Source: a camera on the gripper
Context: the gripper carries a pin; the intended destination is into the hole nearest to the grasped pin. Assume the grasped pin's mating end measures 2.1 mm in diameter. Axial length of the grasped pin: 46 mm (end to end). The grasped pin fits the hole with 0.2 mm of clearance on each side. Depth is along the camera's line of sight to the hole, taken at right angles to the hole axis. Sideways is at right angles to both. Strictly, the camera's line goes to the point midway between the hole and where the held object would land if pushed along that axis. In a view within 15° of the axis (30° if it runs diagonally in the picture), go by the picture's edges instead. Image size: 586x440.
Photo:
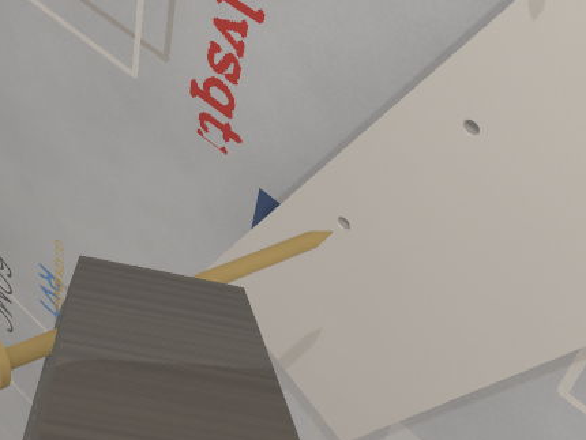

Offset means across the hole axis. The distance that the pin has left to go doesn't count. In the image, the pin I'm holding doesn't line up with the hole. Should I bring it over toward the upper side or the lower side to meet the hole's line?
lower
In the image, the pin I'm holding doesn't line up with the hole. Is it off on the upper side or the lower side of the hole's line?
upper
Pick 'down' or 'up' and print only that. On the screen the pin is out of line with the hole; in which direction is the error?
up
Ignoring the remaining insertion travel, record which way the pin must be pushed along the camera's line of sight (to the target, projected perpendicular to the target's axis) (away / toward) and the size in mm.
Away, 4.1 mm
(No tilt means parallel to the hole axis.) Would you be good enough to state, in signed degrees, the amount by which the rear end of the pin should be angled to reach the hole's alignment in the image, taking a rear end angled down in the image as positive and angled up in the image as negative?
+16°
